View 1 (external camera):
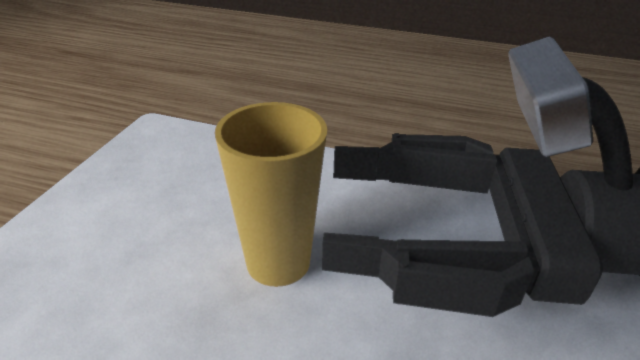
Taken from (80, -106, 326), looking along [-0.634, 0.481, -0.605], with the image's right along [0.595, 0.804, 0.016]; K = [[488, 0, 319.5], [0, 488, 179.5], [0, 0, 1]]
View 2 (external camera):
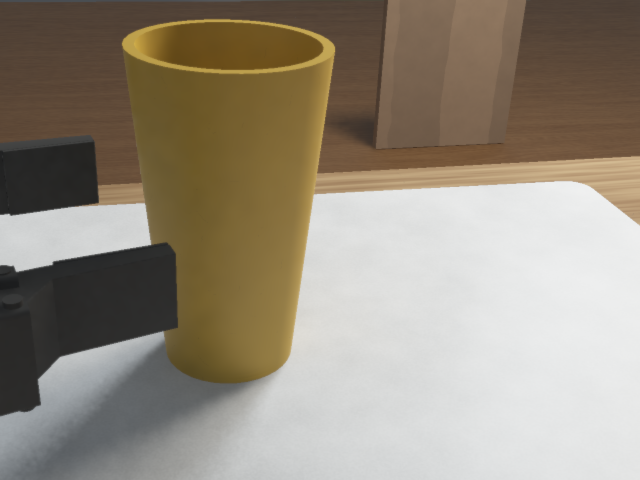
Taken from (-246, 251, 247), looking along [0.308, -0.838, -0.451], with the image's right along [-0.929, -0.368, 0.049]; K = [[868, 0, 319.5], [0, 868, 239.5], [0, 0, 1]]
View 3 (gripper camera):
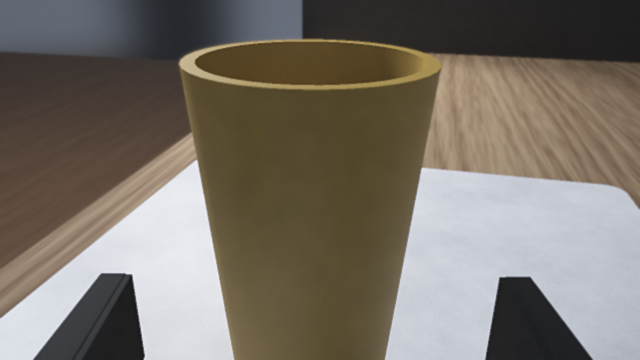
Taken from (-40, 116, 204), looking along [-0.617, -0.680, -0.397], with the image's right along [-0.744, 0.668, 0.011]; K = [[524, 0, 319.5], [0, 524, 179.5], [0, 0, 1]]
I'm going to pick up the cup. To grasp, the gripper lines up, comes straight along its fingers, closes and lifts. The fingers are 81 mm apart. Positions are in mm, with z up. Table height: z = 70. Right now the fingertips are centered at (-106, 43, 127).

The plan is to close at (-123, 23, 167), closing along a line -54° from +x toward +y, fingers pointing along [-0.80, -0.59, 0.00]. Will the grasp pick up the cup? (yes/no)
yes
